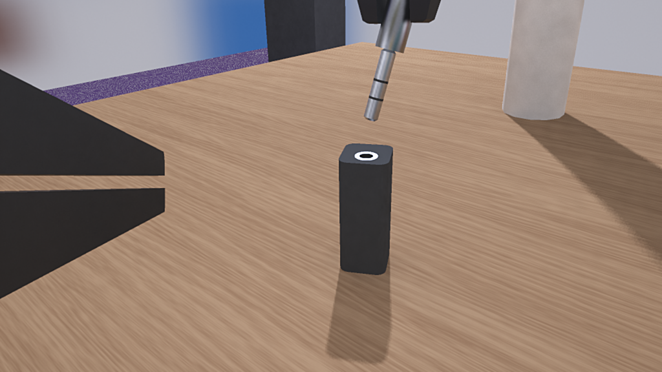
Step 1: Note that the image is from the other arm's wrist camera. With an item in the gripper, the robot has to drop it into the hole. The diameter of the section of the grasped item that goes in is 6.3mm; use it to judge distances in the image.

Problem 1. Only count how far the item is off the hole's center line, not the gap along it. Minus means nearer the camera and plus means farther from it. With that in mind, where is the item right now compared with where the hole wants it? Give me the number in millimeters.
-3.6 mm

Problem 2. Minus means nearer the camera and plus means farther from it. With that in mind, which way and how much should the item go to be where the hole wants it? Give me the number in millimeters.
+3.6 mm

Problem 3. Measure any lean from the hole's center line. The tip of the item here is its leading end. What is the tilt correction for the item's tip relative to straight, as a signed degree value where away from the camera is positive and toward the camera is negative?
+9°

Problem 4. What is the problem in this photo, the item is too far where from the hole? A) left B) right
B

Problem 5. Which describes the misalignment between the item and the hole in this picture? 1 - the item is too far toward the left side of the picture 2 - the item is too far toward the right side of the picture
2

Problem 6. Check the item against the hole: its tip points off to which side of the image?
Left
